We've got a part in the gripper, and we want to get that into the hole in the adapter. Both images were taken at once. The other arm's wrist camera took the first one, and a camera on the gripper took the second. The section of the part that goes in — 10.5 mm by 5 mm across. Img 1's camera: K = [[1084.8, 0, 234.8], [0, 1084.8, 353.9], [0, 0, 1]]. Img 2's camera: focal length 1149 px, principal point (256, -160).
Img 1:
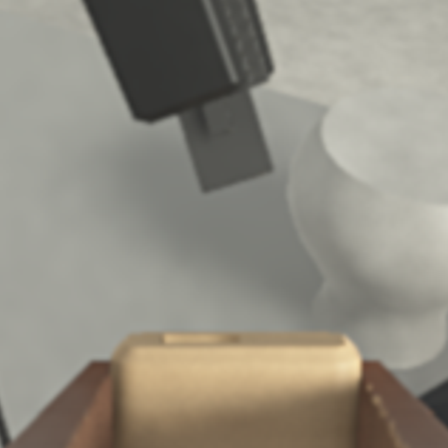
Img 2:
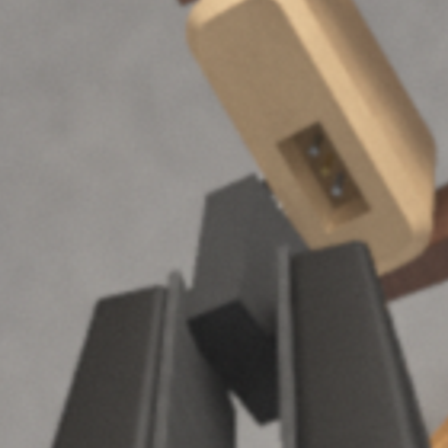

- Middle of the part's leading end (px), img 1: (239, 182)
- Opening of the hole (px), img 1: (201, 338)
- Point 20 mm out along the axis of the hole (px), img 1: (200, 200)
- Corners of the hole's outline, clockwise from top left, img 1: (164, 334), (240, 334), (240, 343), (161, 343)
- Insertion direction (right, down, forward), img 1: [0.00, 0.97, 0.23]
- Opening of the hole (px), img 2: (323, 176)
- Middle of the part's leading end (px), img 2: (262, 223)
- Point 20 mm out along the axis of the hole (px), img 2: (296, 264)
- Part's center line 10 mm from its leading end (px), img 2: (254, 310)
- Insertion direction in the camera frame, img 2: [0.18, -0.11, 0.98]
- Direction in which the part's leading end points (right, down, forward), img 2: [0.07, -0.39, 0.92]
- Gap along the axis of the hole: 22 mm
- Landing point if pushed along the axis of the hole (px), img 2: (298, 132)
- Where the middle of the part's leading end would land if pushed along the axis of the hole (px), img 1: (238, 338)
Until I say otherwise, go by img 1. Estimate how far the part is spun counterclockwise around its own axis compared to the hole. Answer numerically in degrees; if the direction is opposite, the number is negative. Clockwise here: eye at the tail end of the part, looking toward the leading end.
-2
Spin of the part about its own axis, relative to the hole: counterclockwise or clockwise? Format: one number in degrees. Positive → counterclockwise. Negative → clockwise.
-2
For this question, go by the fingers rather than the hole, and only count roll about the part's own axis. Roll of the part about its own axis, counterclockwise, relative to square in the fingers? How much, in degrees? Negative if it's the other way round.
15
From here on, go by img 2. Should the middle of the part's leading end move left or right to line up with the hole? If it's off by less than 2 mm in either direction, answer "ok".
Right
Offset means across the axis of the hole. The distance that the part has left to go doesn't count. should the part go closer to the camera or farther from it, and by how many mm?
farther from the camera, 4 mm
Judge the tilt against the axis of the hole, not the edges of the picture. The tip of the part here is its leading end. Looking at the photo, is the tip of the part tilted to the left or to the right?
To the left.
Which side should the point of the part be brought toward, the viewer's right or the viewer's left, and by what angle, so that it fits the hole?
The viewer's right, 11°
